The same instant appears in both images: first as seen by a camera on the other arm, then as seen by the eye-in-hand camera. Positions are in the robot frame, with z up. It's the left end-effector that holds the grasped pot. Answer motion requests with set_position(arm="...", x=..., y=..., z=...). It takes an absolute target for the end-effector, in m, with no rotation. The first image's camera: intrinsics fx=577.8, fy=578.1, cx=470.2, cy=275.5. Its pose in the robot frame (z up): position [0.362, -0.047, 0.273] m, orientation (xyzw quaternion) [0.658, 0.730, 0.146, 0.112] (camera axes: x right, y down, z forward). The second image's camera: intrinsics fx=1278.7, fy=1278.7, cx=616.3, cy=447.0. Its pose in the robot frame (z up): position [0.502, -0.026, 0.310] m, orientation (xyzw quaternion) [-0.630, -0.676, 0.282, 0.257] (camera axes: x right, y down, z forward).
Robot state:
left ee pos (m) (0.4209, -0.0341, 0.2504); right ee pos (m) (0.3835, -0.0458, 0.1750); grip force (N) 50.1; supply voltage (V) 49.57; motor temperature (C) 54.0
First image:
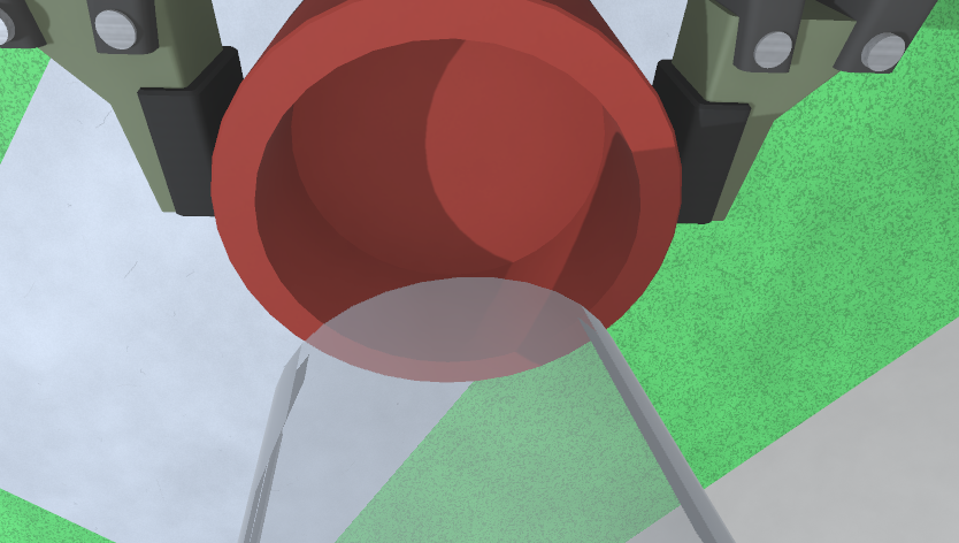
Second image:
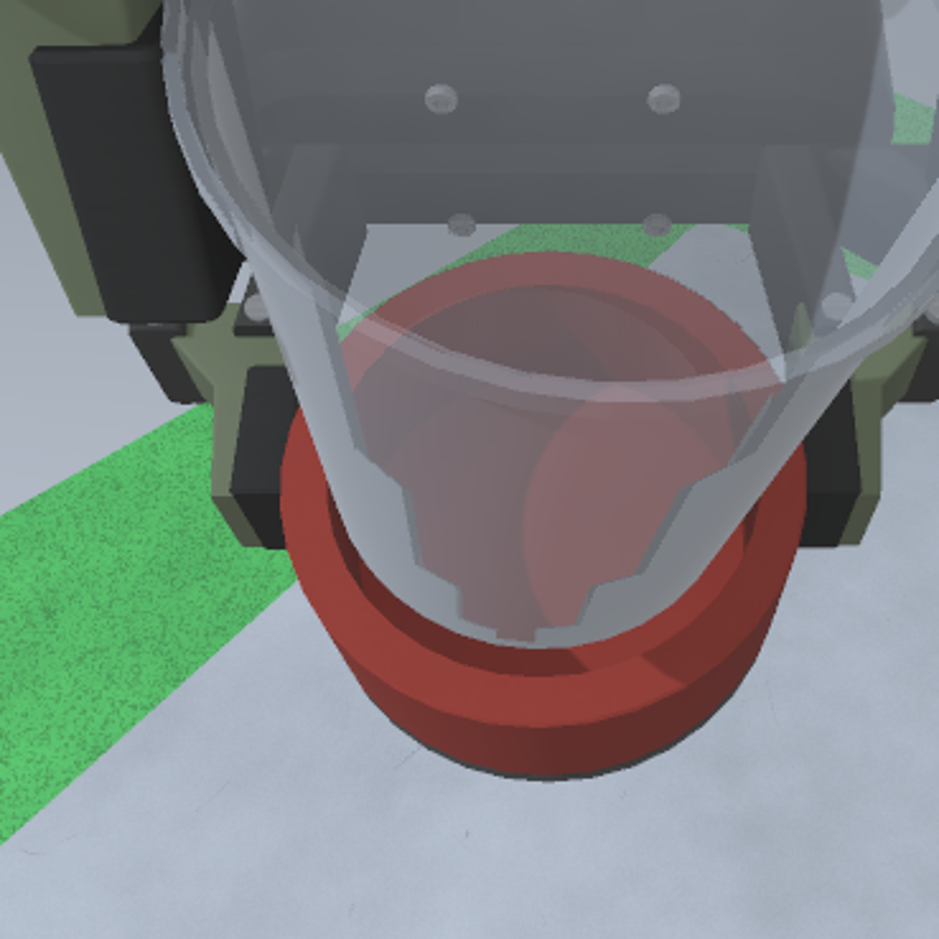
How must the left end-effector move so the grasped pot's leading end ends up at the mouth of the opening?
set_position(arm="left", x=0.4034, y=-0.0363, z=0.2304)
